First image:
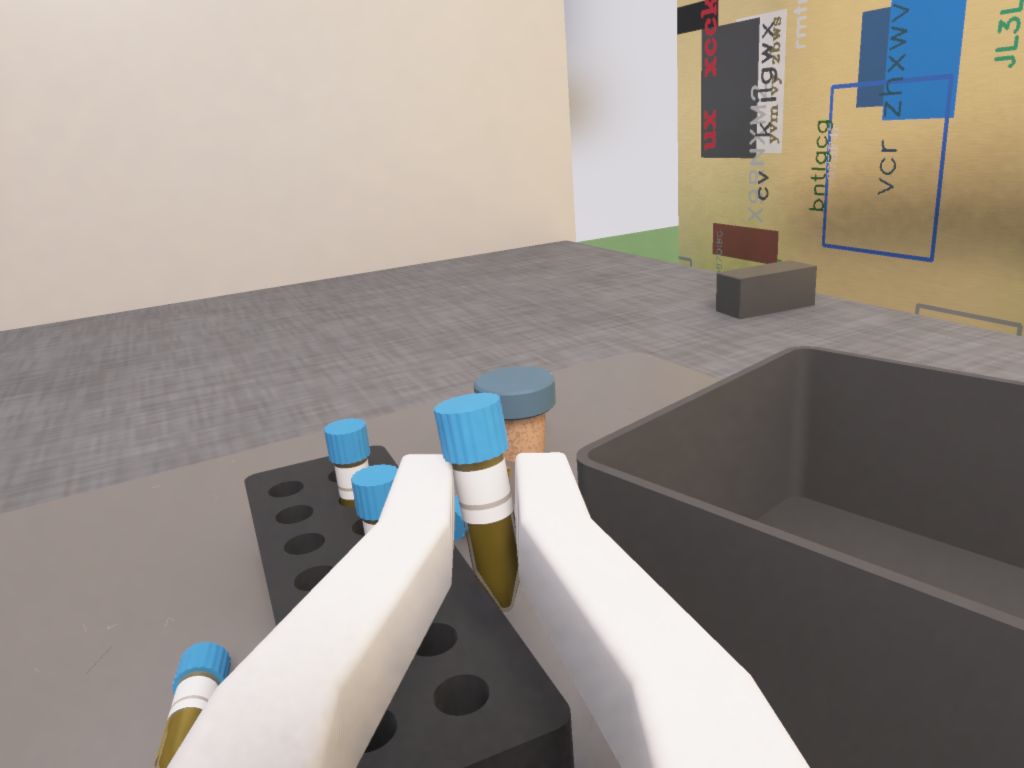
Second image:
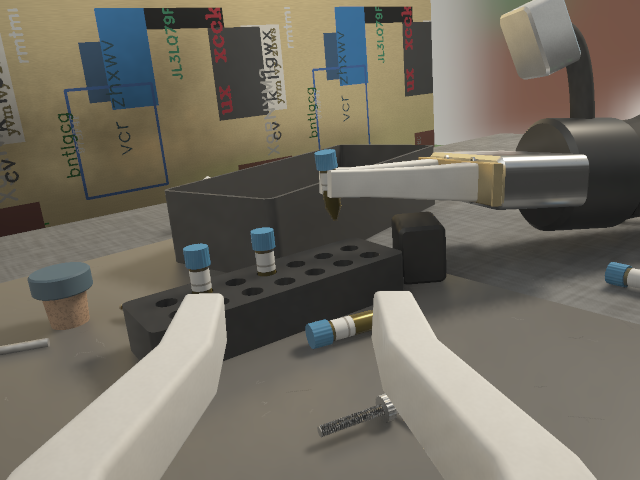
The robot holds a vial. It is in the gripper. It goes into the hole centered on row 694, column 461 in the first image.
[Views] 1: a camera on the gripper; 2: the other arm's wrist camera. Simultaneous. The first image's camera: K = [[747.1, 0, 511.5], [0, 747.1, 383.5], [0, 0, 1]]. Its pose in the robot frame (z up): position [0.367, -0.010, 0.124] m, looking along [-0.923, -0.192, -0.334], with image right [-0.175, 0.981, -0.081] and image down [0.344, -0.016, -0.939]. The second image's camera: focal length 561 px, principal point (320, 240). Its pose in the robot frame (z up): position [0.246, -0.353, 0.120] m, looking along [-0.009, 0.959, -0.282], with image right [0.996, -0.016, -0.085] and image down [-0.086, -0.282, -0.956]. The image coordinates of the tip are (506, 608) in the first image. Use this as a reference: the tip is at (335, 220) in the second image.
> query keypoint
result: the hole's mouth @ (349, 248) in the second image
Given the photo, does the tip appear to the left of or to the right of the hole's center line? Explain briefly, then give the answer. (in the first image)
Tip at (506, 608), hole at (461, 694)
Gap along the axis ≈ 14.8 mm
Pushed straight in, it lands at (512, 672)
Its miss has a component of 53.5 px to the right
Scale that way ≈ 5.26 px/mm
Offset = 53.5 / 5.26 = 10.2 mm
Answer: Right

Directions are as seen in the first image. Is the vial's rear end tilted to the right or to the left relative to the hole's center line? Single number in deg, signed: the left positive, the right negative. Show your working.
Tip at (506, 608)
30 mm back along its center line: (477, 459)
If it were straight, that would be at (492, 463)
The difference has a component of 13.3 px to the left
At about 5.71 px/mm, that's 13.3 / 5.71 = 2.3 mm
Its rear end leans asin(2.3 / 30) = 4° that way, so its tip points to the right
Answer: 4

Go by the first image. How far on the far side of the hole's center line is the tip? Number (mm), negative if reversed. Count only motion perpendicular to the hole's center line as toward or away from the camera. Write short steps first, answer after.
The first image: tip at (506, 608), hole at (461, 694)
The second image: tip at (335, 220), hole at (349, 248)
Let g be the gap along the axis, d the offset away from the first image's camera, and s the offset to the right in the first image
s ≈ 10.2 mm
In the first image it looks 13.3 mm out along the axis: 0.75 g + 0.66 d - 0.03 s = 13.3
In the second image it looks -6.9 mm across the axis (right is positive): -0.95 d - 0.33 s = -6.9
Solving: g = 14.9 mm, d = 3.7 mm
Answer: 3.7

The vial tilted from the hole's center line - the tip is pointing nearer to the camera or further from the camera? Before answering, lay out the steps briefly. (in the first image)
Tip at (506, 608)
30 mm back along its center line: (477, 459)
If it were straight, that would be at (492, 463)
The difference has a component of 7.2 px further from the camera
At about 2.45 px/mm, that's 7.2 / 2.45 = 2.9 mm
Its rear end leans asin(2.9 / 30) = 6° that way, so its tip points nearer to the camera
Answer: Nearer

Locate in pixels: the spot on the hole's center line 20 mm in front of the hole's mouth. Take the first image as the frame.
(449, 604)

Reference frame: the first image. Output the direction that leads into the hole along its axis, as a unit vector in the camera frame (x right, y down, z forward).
[0.08, 0.94, 0.33]

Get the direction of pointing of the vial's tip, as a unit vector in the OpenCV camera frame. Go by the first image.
[0.17, 0.95, 0.25]

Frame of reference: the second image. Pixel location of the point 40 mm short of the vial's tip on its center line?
(324, 153)

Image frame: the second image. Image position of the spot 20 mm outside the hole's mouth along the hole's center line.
(346, 214)

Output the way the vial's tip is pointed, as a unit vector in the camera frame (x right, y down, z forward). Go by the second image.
[0.15, 0.91, 0.38]

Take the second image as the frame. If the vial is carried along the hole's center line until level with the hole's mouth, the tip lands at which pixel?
(337, 244)

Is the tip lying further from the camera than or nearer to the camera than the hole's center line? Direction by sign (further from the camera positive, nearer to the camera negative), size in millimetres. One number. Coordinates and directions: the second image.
8.5

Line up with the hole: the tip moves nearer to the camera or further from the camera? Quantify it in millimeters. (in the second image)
Nearer, 8.5 mm

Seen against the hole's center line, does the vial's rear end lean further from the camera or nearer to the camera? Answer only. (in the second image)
Nearer
